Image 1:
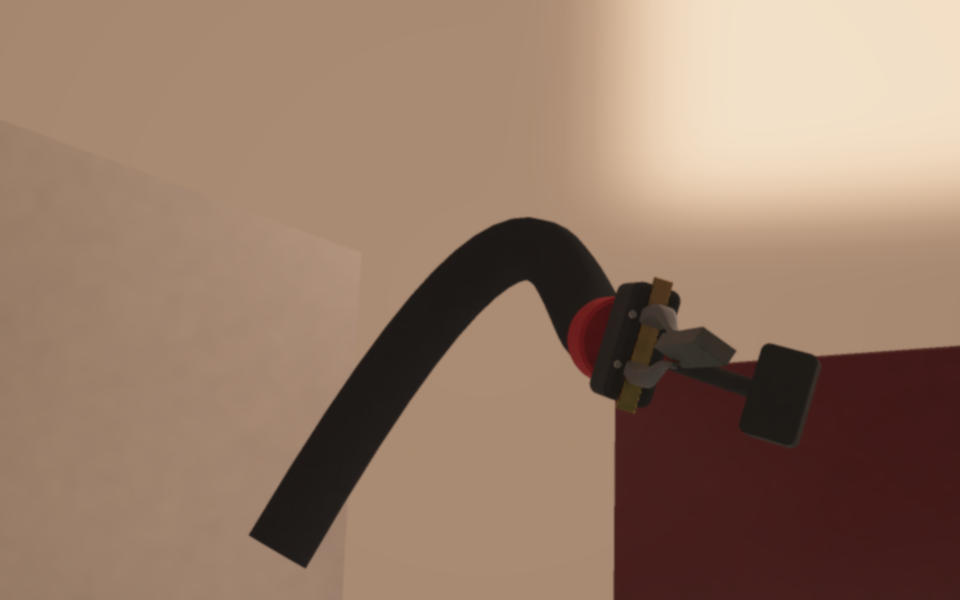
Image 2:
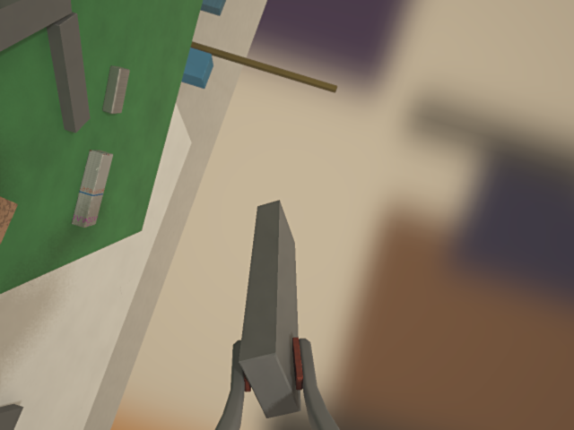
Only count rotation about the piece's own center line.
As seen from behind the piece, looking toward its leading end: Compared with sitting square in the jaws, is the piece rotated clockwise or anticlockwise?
anticlockwise
